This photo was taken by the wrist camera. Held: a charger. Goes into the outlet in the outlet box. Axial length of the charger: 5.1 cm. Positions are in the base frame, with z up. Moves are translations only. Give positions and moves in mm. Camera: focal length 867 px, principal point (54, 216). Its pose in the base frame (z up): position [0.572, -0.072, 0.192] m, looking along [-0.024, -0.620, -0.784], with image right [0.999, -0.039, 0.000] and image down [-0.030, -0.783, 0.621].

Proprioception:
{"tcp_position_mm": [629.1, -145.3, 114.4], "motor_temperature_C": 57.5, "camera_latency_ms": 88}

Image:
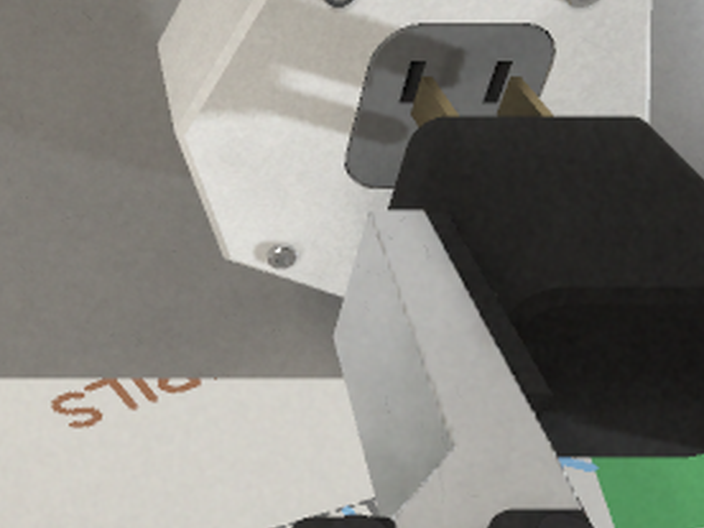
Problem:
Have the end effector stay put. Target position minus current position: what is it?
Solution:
[0.0, 0.0, 0.0]

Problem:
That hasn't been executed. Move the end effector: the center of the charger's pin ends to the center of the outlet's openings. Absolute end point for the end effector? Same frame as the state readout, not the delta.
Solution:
[629.1, -145.3, 110.8]
